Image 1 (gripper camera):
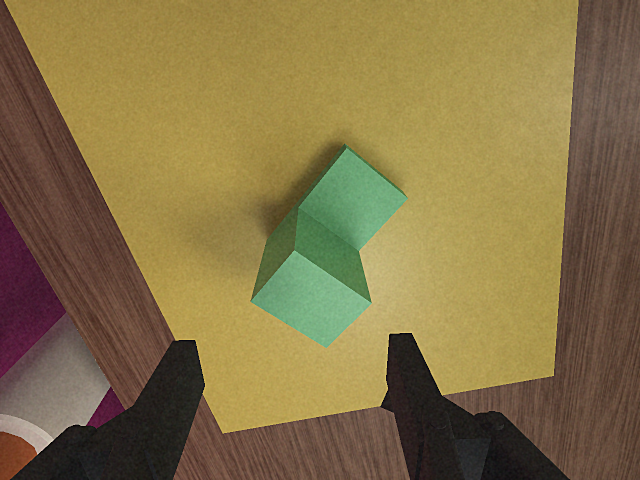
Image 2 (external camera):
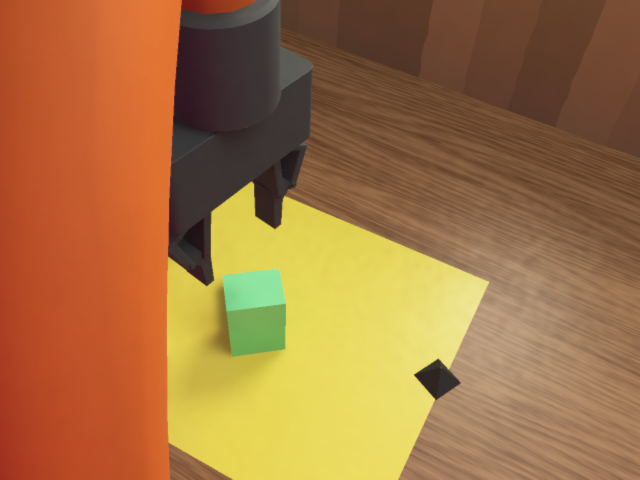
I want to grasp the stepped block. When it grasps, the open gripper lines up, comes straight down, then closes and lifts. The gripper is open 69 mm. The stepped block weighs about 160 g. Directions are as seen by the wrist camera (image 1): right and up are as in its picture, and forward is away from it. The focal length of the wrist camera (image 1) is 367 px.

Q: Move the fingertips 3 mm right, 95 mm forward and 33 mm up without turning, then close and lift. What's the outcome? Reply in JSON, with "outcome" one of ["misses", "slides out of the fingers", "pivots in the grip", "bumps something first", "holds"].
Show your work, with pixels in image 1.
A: Open fingertips: [255, 260] and [365, 257]
Their height above the table: 28 mm
Way in: clear.
The fingers overlap it by 46 mm from their tips.
Width at the pads: 61 mm
Once gripped, the pads press on it head-on.
Weight: about 160 g
Center of mass: [320, 252], 9 mm horizontally from the middle of where it's gripped
The pads can hold that.
Answer: {"outcome": "holds"}

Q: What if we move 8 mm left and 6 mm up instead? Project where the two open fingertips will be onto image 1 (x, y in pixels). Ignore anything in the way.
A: [178, 348] and [365, 342]

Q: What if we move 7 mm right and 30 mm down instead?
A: [219, 445] and [406, 438]
